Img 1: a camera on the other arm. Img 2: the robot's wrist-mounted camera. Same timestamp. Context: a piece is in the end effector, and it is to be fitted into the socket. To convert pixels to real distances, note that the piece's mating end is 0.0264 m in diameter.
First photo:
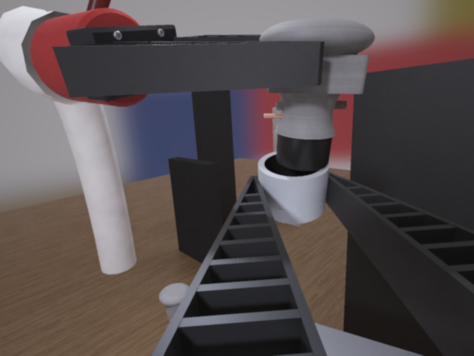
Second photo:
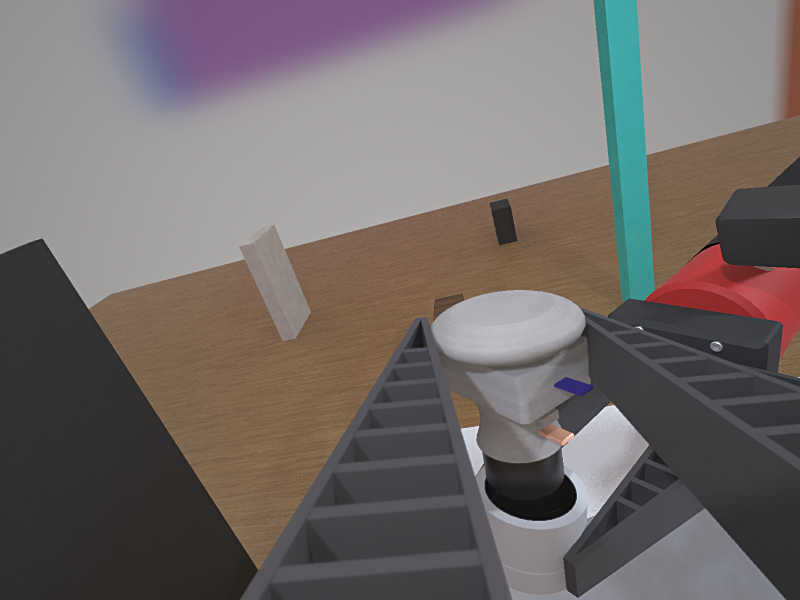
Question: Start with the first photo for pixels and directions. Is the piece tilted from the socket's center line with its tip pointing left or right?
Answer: Left

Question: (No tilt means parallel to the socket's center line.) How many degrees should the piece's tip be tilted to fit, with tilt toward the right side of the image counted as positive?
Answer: 3°

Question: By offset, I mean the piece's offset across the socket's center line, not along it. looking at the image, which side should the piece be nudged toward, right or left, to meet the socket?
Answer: left

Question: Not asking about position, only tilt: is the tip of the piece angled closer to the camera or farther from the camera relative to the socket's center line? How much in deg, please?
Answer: Closer, 6°

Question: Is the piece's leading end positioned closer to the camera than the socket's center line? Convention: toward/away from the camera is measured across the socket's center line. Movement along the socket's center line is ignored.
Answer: Yes
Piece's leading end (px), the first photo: [301, 162]
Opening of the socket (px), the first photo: [292, 163]
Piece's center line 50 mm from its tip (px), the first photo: [312, 55]
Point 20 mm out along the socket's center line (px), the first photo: [293, 126]
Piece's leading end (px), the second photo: [524, 474]
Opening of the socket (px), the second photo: [529, 487]
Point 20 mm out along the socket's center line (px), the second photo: [529, 436]
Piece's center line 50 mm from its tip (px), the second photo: [506, 342]
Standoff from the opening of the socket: 1.6 mm
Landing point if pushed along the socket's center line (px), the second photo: [524, 478]
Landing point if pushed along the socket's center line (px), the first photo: [301, 164]

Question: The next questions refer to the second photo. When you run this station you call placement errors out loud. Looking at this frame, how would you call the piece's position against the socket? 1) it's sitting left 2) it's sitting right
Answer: 1

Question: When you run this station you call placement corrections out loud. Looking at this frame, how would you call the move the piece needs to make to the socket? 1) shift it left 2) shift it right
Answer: 2
